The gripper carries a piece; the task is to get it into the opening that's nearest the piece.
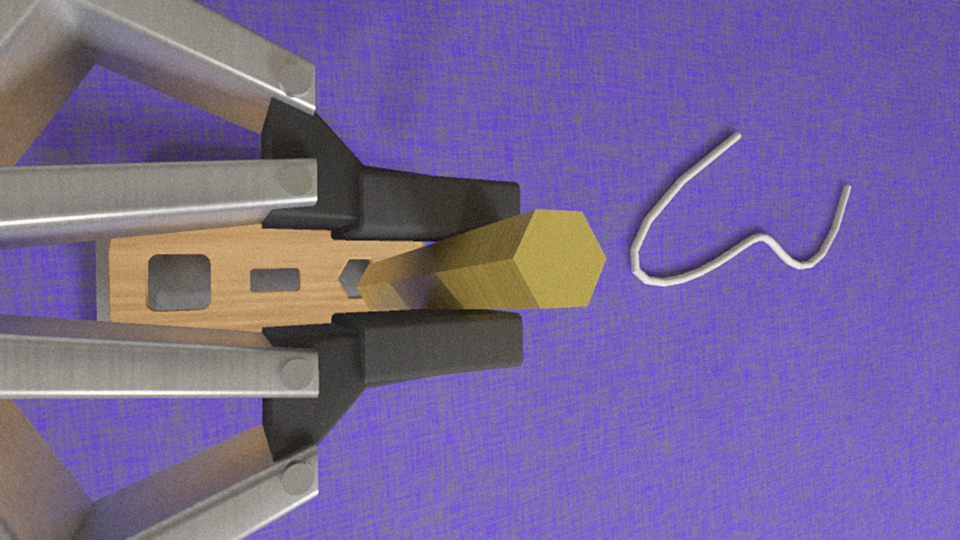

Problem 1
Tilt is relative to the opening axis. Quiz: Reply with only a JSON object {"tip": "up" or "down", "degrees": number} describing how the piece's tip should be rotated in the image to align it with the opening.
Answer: {"tip": "up", "degrees": 6}

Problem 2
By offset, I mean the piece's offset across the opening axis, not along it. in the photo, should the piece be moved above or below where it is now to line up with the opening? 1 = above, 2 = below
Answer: 1

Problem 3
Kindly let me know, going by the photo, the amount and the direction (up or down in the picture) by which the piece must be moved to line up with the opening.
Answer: Up, 0.8 mm

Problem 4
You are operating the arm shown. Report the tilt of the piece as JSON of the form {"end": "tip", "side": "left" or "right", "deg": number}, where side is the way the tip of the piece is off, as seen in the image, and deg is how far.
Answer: {"end": "tip", "side": "left", "deg": 2}

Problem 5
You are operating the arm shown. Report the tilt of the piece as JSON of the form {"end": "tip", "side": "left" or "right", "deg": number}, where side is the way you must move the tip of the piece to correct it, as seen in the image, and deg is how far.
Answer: {"end": "tip", "side": "right", "deg": 2}

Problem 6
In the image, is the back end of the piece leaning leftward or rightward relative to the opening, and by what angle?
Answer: Rightward, 2°
